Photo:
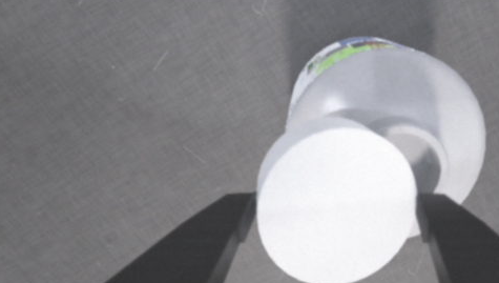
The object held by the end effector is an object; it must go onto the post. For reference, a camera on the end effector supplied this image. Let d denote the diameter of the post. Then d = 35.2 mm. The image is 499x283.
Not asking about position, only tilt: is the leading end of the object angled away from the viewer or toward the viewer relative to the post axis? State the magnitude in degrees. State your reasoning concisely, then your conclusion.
If it were straight, the object would be seen about 26° from end-on
It's seen about 23° from end-on
Its tail end leans 26 - 23 = 3° toward the viewer, so its leading end points away from the viewer
Answer: 3 degrees away
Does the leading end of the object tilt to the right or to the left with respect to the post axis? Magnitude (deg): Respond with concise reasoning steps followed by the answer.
Leading end at (327, 184)
10 mm back along its center line: (335, 197)
If it were straight, that would be at (329, 201)
The difference has a component of 6.3 px to the right
At about 3.65 px/mm, that's 6.3 / 3.65 = 1.7 mm
Its tail end leans asin(1.7 / 10) = 10° that way, so its leading end points to the left
Answer: 10 degrees left
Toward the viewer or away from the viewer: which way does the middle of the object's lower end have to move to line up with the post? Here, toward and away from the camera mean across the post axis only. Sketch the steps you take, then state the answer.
Leading end at (327, 184), post at (400, 173)
Gap along the axis ≈ 11.1 mm
Pushed straight on, it lands at (326, 169)
Its miss has a component of 28.8 px toward the viewer
Scale that way ≈ 2.73 px/mm
Offset = 28.8 / 2.73 = 10.5 mm
Answer: away
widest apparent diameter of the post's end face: 99 px
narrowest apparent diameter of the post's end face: 89 px
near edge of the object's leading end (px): (303, 122)
